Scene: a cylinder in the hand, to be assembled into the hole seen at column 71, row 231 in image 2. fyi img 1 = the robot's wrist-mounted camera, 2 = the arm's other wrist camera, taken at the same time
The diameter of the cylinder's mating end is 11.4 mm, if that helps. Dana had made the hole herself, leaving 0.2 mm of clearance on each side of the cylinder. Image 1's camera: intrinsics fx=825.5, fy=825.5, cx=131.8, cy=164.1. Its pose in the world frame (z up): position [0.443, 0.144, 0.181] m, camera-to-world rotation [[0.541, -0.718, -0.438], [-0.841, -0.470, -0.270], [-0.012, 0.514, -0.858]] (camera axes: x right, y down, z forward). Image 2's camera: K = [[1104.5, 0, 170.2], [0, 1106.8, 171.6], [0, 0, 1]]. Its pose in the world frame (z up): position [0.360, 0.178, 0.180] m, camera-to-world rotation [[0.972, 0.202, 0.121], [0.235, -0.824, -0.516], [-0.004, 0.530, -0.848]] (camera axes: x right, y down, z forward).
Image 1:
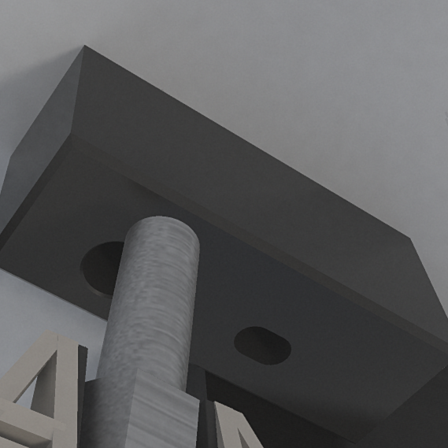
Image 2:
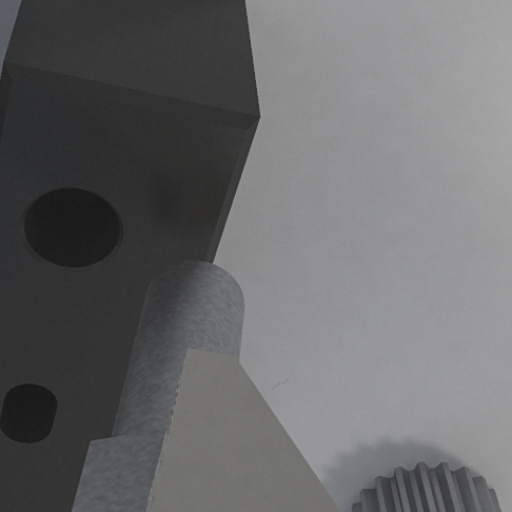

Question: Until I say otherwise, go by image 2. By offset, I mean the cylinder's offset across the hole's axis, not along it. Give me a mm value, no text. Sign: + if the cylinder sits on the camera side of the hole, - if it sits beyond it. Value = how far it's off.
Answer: -1.6
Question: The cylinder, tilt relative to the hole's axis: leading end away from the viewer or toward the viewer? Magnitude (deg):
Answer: Away, 5 degrees
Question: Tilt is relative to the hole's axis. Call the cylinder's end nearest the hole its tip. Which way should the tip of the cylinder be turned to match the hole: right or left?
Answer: Left
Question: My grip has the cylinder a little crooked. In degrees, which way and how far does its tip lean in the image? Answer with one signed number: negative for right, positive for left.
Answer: -7°
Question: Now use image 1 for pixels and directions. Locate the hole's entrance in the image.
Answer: x=116, y=270
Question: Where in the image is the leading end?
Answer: x=162, y=245
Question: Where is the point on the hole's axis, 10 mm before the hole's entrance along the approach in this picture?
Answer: x=114, y=309
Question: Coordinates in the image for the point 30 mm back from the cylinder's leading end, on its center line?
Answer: x=137, y=405
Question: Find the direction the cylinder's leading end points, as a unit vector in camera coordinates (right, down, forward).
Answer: [0.13, -0.57, 0.81]
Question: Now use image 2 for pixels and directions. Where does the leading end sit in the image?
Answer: x=195, y=302
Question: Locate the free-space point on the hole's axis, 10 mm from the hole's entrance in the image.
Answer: x=64, y=281
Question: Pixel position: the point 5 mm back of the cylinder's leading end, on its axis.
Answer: x=190, y=327
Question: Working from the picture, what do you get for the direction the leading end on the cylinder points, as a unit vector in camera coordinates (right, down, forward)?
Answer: [0.12, -0.45, 0.89]
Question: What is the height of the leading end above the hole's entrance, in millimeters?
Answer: 10.5 mm
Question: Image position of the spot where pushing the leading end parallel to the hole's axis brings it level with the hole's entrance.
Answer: x=193, y=248
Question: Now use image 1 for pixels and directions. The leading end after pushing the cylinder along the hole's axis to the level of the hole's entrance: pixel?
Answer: x=161, y=206
